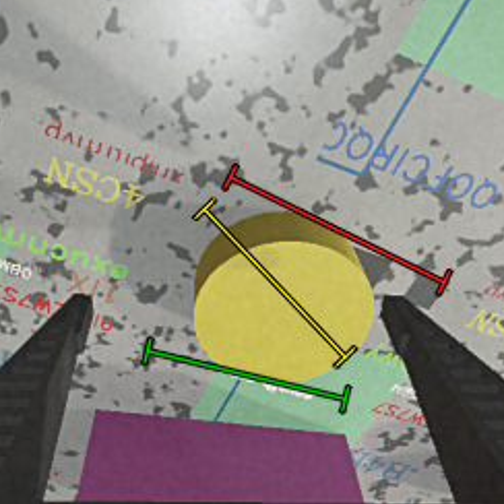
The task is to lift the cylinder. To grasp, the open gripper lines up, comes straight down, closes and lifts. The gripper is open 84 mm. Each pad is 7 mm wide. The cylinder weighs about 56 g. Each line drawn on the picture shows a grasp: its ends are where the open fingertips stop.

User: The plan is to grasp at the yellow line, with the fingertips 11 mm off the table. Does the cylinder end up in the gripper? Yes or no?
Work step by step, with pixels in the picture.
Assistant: Open fingertips: (204, 209) and (345, 357)
Way in: clear.
The fingers overlap it by 10 mm from their tips.
Width at the pads: 60 mm
Once gripped, the pads press on it head-on.
Weight: about 56 g
Center of mass: (279, 300), 4 mm horizontally from the middle of where it's gripped
The pads can hold that.
Answer: Yes
